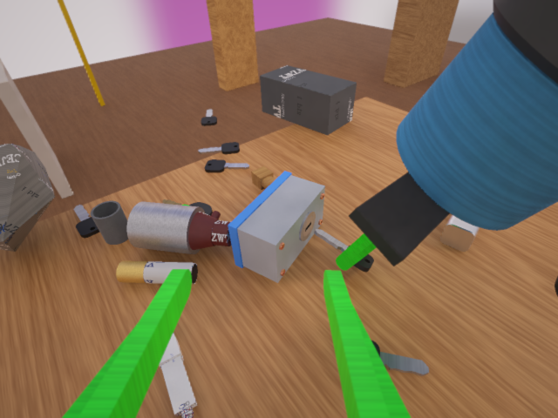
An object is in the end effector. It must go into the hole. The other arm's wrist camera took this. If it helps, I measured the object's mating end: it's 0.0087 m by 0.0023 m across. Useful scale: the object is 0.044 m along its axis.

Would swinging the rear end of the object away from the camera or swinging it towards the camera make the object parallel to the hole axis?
towards
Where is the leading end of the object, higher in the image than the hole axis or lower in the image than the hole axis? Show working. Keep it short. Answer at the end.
Tip at x=315, y=230, hole at x=308, y=226
Gap along the axis ≈ 5.3 mm
Pushed straight in, it lands at x=308, y=228
Its miss has a component of 1.6 px down in the image
Scale that way ≈ 1.42 px/mm
Offset = 1.6 / 1.42 = 1.1 mm
Answer: lower
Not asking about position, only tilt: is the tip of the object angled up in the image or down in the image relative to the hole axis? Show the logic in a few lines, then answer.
Tip at x=315, y=230
30 mm back along its center line: x=352, y=254
If it were straight, that would be at x=355, y=246
The difference has a component of 8.6 px down in the image
At about 1.5 px/mm, that's 8.6 / 1.5 = 5.7 mm
Its rear end leans asin(5.7 / 30) = 11° that way, so its tip points up in the image
Answer: up
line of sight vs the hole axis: 72°
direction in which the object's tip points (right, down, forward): [-0.81, -0.51, 0.27]
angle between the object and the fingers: 78°
